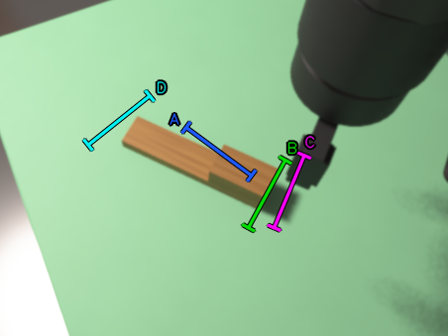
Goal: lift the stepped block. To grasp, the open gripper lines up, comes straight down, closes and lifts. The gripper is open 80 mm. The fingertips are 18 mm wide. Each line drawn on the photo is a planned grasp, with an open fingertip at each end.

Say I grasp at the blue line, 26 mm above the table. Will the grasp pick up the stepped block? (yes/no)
no
